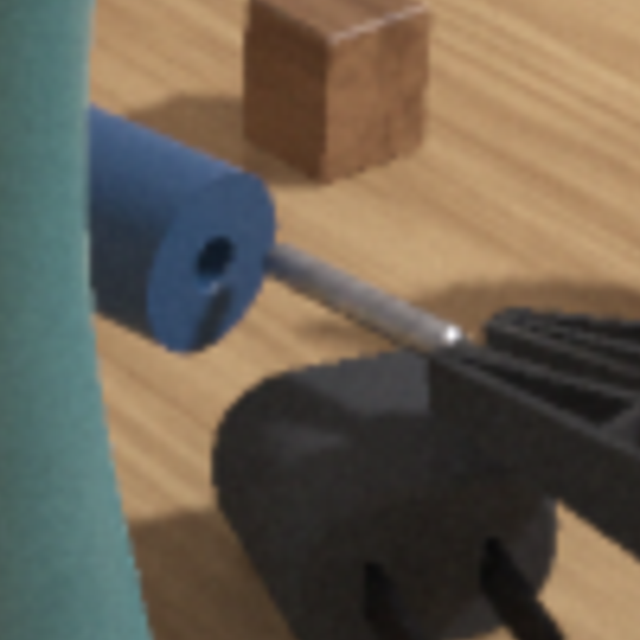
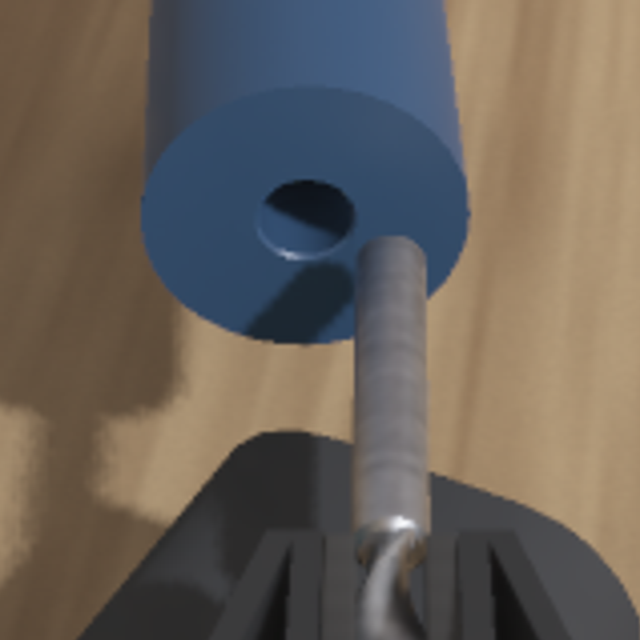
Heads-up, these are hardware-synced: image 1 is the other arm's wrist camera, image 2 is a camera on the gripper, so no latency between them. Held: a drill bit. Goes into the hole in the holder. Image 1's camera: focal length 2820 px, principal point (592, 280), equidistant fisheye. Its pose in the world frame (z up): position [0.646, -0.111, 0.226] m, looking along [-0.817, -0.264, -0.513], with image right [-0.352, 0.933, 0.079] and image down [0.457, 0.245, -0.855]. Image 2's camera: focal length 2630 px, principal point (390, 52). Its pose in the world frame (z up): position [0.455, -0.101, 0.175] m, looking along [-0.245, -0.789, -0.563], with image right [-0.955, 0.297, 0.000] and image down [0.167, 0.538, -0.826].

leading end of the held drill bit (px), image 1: (274, 259)
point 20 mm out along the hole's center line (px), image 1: (363, 333)
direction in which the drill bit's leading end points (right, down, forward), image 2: [0.00, -0.57, 0.82]

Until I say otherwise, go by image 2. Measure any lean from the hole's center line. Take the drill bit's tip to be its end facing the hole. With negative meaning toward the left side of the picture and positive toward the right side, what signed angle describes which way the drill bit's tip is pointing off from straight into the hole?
+3°
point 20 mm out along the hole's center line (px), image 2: (314, 442)
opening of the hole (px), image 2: (305, 220)
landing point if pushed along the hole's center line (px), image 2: (387, 217)
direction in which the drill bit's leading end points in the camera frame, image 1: [-0.79, -0.37, 0.49]
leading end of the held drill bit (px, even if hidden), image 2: (390, 257)
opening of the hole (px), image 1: (213, 264)
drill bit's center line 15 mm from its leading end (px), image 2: (390, 427)

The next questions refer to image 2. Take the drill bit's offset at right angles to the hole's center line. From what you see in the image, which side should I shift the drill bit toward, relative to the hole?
The left

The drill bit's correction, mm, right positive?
-5.0 mm
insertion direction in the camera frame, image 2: [-0.05, -0.56, 0.83]
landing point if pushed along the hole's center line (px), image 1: (245, 245)
